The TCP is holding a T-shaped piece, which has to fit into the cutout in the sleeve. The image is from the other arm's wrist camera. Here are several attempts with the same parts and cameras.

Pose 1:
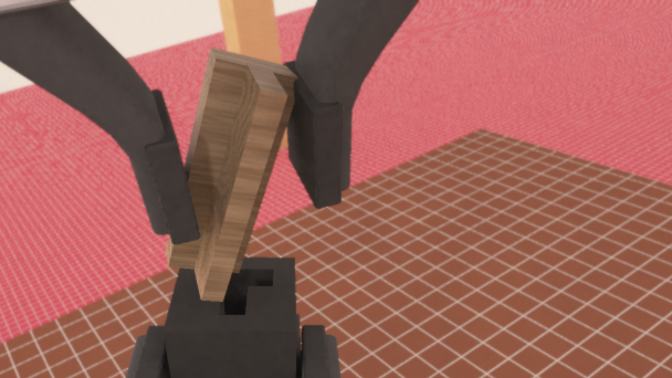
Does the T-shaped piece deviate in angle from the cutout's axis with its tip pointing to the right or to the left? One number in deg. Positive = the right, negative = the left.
-17
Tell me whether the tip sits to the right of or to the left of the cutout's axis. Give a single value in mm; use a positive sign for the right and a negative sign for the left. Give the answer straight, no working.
-5.8
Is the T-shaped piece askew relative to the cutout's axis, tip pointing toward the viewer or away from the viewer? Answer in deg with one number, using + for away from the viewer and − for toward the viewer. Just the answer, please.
+3

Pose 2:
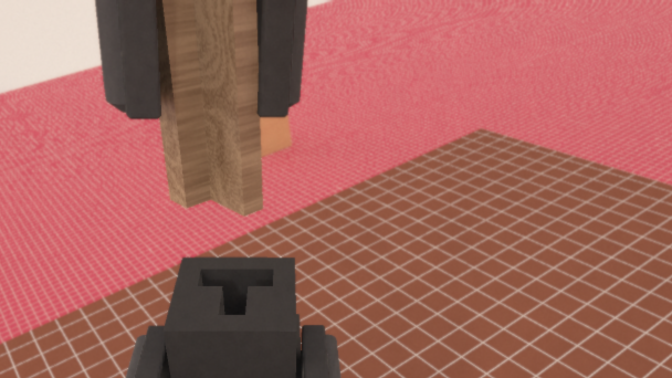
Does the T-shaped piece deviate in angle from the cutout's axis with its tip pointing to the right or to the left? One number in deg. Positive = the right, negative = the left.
0
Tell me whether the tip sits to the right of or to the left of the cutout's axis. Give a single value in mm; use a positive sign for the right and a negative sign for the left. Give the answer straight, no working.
-0.3
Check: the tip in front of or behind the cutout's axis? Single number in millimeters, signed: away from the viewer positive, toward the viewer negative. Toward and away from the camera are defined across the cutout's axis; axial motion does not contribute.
-1.6
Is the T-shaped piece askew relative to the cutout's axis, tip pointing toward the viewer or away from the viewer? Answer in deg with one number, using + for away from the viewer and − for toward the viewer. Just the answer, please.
-4

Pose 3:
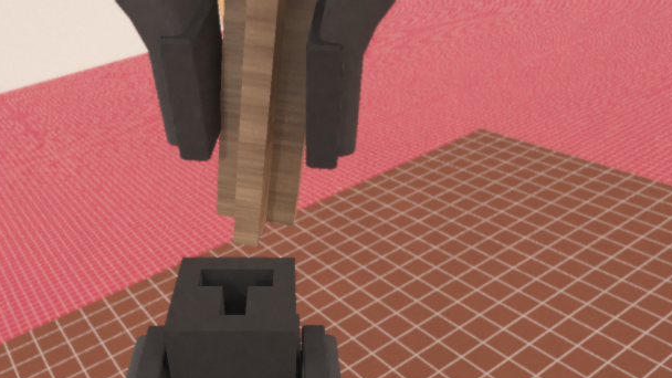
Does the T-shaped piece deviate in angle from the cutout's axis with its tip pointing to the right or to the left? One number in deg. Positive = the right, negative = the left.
-6
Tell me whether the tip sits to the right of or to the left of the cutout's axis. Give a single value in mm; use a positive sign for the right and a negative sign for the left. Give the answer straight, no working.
+4.3
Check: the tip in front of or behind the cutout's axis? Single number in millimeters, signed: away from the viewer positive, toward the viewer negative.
-2.7
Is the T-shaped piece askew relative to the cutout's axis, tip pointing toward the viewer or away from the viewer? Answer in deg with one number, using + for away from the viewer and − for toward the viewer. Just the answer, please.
-3

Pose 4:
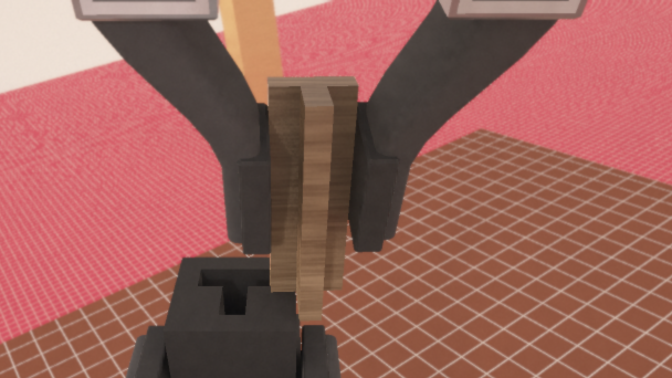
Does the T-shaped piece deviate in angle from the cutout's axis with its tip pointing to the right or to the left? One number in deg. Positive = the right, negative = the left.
0
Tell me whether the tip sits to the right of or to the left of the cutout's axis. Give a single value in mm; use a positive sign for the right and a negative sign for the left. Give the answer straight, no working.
+15.6
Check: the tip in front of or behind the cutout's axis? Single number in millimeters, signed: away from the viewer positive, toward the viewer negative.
-2.9
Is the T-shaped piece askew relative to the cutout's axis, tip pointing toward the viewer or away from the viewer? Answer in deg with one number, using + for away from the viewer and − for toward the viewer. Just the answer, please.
0
